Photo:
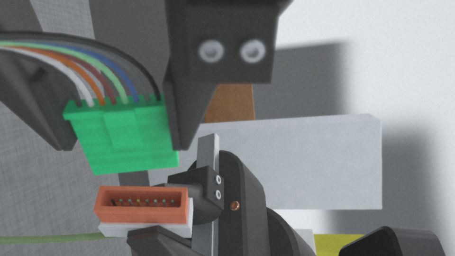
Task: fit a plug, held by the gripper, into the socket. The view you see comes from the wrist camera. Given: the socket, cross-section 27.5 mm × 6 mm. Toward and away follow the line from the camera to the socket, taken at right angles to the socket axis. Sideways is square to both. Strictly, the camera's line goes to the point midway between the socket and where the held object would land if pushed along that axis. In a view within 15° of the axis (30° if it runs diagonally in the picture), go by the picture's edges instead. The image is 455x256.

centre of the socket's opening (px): (141, 198)
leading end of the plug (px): (137, 165)
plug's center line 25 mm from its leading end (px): (120, 105)
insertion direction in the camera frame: [-0.06, 0.60, 0.80]
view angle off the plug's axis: 43 deg
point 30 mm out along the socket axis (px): (123, 152)
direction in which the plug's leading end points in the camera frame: [-0.01, 0.74, 0.67]
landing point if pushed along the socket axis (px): (143, 181)

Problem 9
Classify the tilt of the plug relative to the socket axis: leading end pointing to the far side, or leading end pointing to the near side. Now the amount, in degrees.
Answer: near side, 11 deg

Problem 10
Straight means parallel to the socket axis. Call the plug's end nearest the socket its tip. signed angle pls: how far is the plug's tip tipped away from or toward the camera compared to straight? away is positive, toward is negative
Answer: -11°

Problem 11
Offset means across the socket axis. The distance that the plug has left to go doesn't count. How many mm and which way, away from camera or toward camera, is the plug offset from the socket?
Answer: 6.2 mm away from the camera.

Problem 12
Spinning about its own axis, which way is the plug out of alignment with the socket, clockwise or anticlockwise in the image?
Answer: It's out anticlockwise.

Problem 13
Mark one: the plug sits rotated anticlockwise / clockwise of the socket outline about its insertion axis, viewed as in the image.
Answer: anticlockwise

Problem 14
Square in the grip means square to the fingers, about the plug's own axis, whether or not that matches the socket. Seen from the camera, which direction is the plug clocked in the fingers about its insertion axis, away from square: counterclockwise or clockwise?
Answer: counterclockwise
